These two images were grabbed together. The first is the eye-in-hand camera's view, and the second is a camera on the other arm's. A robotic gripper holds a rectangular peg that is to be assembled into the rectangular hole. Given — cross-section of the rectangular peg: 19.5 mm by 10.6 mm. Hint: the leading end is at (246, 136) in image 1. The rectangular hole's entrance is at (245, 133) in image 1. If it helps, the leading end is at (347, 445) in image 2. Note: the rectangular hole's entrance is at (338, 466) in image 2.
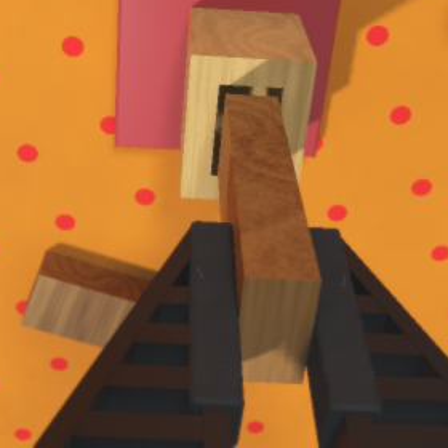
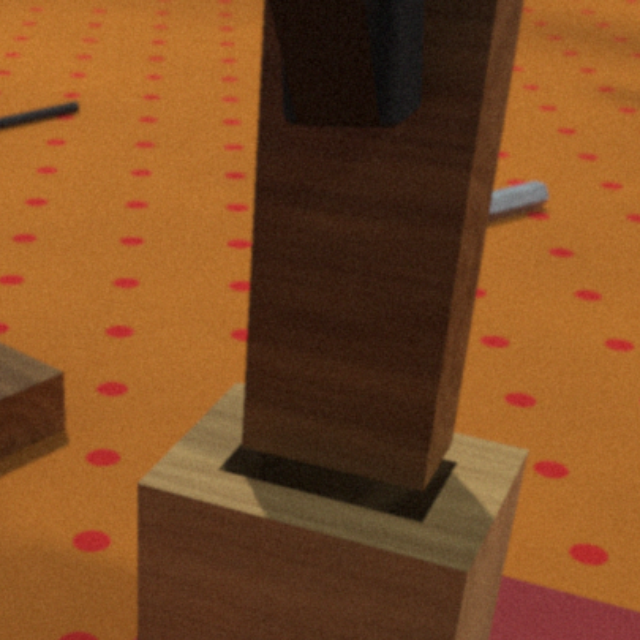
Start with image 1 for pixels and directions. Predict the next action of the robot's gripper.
It's lined up and straight, so push it straight in.
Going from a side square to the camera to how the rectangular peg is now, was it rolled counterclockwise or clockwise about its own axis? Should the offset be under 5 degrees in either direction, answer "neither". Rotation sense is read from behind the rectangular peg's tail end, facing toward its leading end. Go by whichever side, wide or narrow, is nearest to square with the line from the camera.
Clockwise
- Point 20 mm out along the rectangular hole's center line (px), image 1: (253, 186)
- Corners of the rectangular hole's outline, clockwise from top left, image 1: (219, 84), (283, 88), (271, 178), (210, 175)
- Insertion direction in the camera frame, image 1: [-0.01, -0.42, 0.91]
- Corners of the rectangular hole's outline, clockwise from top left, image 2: (265, 416), (457, 462), (422, 522), (217, 470)
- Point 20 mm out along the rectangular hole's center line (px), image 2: (358, 286)
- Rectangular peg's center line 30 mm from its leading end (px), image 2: (378, 154)
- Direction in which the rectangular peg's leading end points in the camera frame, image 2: [-0.02, 0.81, 0.58]
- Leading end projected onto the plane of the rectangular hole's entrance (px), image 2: (344, 467)
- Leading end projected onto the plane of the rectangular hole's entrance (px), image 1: (245, 130)
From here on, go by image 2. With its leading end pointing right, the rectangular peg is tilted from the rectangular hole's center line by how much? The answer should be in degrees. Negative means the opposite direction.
0
